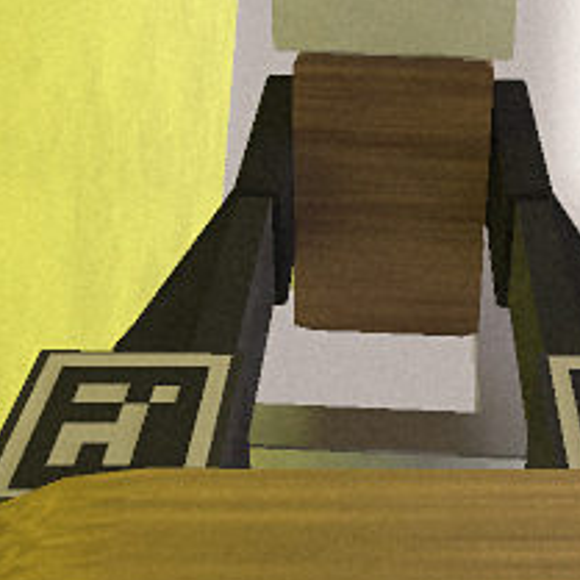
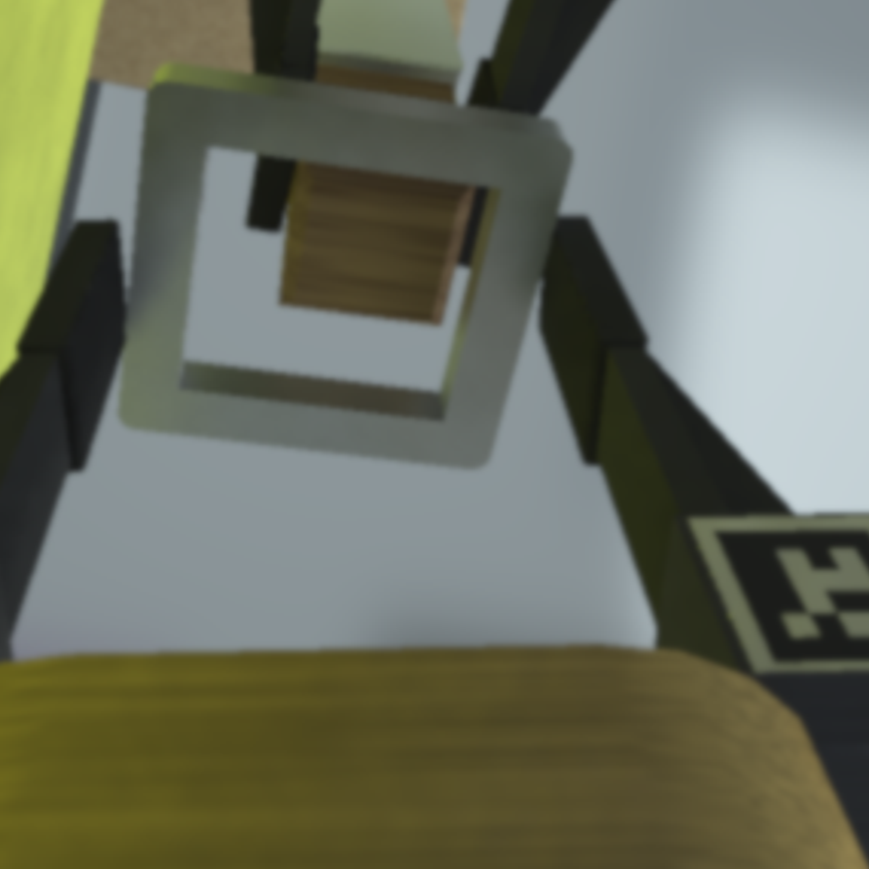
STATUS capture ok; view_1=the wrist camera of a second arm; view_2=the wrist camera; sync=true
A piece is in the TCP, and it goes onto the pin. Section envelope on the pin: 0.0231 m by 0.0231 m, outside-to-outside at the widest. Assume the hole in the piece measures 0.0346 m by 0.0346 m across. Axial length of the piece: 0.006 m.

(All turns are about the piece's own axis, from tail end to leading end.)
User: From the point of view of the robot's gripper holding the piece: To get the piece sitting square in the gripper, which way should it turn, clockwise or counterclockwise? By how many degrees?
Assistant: Counterclockwise, 9°
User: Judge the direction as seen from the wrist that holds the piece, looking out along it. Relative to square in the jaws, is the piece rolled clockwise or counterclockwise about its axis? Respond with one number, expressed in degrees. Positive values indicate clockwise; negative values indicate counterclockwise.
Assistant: 9
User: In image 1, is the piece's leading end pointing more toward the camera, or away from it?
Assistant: Toward
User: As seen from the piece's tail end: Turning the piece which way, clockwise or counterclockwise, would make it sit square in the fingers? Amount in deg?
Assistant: Counterclockwise, 9°
